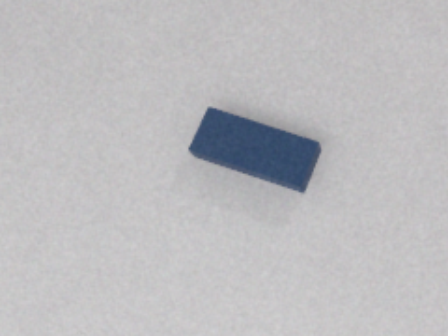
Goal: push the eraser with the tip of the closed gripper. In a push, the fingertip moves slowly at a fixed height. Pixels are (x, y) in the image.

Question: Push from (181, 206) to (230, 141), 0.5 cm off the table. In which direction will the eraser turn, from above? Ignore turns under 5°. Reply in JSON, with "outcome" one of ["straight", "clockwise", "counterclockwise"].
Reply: {"outcome": "clockwise"}

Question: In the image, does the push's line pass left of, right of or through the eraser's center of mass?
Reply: Left of it

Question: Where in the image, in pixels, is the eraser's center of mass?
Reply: (256, 149)

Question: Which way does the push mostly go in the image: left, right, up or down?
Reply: up
